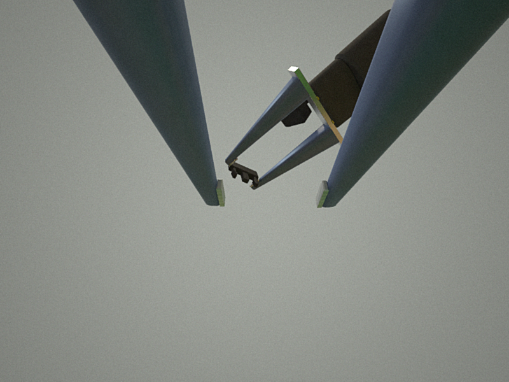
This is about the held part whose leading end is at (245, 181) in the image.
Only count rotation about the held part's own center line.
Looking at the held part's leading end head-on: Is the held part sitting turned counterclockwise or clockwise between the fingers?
Counterclockwise

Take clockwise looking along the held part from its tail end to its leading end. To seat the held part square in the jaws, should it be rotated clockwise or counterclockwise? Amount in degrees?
21 degrees counterclockwise

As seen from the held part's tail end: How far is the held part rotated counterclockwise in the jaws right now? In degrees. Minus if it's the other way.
-21
